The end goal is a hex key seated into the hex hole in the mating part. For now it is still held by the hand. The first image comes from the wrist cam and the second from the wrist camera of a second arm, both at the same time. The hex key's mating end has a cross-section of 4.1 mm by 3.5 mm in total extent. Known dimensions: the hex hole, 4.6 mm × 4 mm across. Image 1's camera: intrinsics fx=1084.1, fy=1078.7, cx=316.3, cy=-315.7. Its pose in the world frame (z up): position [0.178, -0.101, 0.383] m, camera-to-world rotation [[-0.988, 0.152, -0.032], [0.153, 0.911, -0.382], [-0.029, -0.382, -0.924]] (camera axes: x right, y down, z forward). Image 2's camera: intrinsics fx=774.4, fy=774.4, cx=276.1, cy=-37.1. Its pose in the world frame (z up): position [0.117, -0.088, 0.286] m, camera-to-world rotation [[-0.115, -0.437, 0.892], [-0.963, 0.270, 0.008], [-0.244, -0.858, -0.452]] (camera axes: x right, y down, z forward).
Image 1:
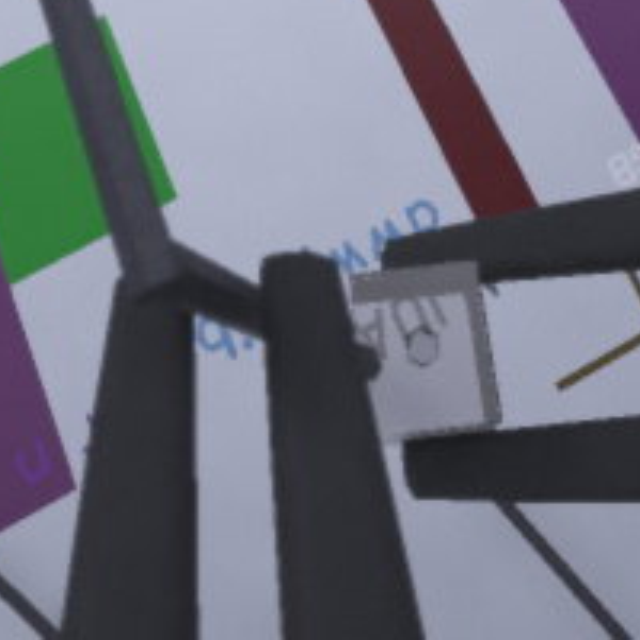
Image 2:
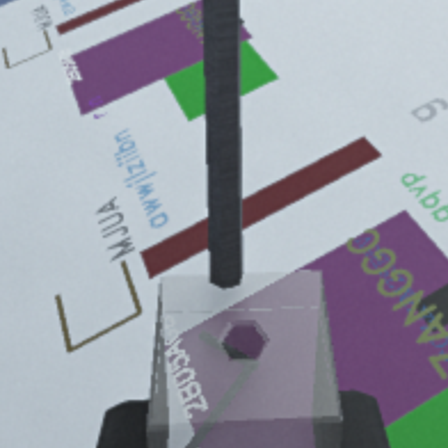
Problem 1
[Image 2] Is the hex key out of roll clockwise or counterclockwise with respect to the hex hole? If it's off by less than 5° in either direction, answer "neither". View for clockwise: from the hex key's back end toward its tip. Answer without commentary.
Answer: Counterclockwise

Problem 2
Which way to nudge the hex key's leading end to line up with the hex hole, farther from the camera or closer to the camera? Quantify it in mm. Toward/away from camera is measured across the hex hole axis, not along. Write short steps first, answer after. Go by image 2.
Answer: Tip at [226, 279], hex hole at [243, 340]
Gap along the axis ≈ 0.5 mm
Pushed straight in, it lands at [226, 281]
Its miss has a component of 58.7 px farther from the camera
Scale that way ≈ 7.83 px/mm
Offset = 58.7 / 7.83 = 7.5 mm
Answer: Closer, 7.5 mm

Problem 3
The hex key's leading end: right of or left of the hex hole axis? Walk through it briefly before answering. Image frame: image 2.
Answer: Tip at [226, 279], hex hole at [243, 340]
Gap along the axis ≈ 0.5 mm
Pushed straight in, it lands at [226, 281]
Its miss has a component of 16.6 px left
Scale that way ≈ 9.17 px/mm
Offset = 16.6 / 9.17 = 1.8 mm
Answer: Left

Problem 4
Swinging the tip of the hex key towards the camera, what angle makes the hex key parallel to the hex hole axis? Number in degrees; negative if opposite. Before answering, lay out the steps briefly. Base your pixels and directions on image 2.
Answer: Tip at [226, 279]
30 mm back along its center line: [221, 32]
If it were straight, that would be at [224, 58]
The difference has a component of 29.7 px farther from the camera
At about 5.6 px/mm, that's 29.7 / 5.6 = 5.3 mm
Its back end leans asin(5.3 / 30) = 10° that way, so its tip points closer to the camera
Answer: -10

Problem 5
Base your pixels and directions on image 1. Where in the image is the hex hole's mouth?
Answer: [422, 344]

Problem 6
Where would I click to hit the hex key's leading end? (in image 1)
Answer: [368, 365]

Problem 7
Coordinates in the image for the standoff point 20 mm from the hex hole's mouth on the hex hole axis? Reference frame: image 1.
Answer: [428, 322]

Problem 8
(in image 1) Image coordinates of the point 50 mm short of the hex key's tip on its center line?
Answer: [272, 320]

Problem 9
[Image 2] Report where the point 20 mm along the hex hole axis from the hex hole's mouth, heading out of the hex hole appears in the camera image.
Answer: [243, 197]

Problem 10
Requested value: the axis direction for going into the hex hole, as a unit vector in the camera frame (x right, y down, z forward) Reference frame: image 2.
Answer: [-0.02, 0.89, 0.46]

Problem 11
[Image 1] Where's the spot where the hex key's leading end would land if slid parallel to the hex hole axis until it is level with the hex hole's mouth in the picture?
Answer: [368, 365]
